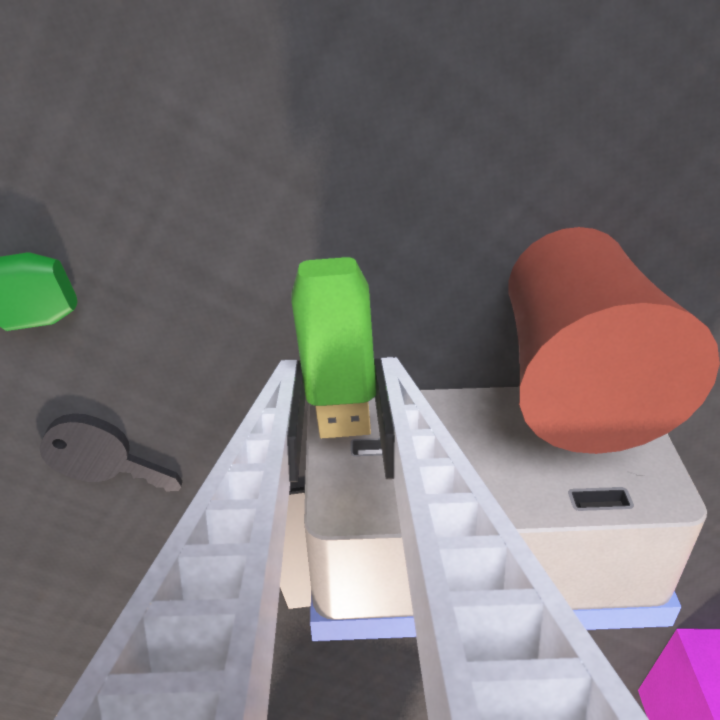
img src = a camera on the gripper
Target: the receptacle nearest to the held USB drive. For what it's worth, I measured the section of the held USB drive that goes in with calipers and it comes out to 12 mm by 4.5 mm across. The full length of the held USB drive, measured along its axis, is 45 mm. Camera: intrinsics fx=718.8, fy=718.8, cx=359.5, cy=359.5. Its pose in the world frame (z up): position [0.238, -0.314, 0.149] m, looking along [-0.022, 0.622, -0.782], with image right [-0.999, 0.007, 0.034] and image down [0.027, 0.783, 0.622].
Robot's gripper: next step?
Tilt the held USB drive's tail end 3 degrees right, pivoting on its tip. Move the held USB drive 7.7 mm right and 4.8 mm away from the camera. Then guide it straight in.

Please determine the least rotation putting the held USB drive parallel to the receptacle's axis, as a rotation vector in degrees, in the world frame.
[0, 0, -3]

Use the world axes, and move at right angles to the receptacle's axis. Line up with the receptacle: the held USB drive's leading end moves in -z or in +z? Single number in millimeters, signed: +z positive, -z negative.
-4.7

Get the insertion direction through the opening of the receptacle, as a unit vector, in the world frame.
[-0.01, 1.00, 0.00]

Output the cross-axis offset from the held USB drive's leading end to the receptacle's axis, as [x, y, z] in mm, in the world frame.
[-7.8, -0.1, -4.7]

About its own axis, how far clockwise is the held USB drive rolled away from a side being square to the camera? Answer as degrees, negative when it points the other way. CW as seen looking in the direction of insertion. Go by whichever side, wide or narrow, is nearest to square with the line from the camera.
3
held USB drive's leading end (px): [345, 430]
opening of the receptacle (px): [377, 446]
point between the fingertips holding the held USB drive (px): [339, 377]
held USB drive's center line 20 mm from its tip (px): [338, 364]
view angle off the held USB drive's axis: 46 degrees
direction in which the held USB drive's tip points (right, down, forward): [0.07, 0.78, 0.62]
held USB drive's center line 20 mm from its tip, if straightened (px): [342, 364]
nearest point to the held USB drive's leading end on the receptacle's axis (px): [377, 415]
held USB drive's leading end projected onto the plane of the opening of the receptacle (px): [346, 461]
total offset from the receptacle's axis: 9.1 mm
